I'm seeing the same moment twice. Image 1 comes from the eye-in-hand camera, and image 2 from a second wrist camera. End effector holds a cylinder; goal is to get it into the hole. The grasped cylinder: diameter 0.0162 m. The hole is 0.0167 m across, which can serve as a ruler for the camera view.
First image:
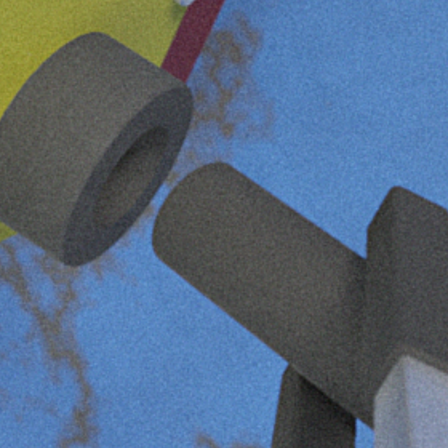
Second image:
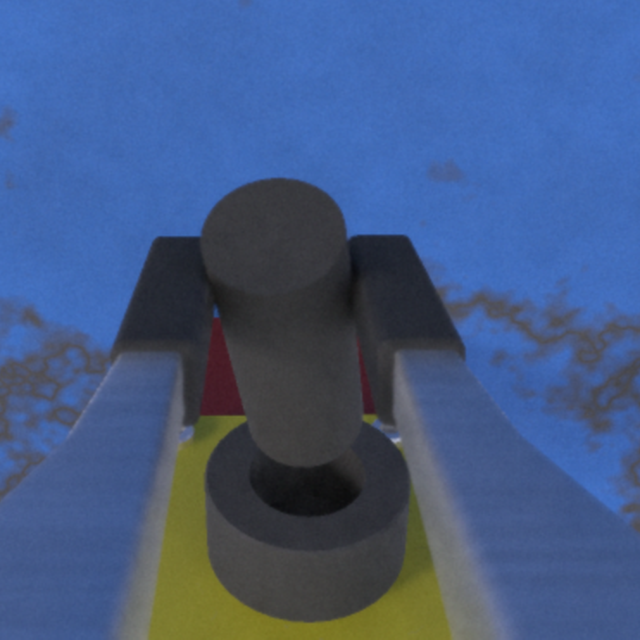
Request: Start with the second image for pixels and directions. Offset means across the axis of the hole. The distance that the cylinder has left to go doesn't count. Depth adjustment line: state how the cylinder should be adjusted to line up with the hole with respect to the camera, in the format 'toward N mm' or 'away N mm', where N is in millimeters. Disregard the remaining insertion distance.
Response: toward 0.9 mm
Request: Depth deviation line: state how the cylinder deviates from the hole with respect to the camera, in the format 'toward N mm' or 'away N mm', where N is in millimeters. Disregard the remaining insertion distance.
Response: away 0.9 mm
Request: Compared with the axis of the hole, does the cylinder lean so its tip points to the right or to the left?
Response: Right
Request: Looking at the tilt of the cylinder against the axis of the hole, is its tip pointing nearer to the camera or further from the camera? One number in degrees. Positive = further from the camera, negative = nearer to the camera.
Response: 20.7
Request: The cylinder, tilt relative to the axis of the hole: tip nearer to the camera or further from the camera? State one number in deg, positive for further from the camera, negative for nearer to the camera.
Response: 20.7
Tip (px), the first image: (198, 214)
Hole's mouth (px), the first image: (131, 177)
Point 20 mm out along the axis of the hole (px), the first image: (251, 256)
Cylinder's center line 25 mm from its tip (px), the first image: (329, 312)
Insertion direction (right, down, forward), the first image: [-0.83, -0.53, 0.15]
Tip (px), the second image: (305, 413)
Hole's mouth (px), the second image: (307, 473)
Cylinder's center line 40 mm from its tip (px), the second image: (274, 241)
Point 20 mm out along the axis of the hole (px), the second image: (309, 364)
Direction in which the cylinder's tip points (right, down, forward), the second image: [0.11, 0.61, 0.79]
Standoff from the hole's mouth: 10.5 mm
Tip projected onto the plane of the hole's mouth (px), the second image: (304, 469)
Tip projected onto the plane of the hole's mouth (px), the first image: (135, 173)
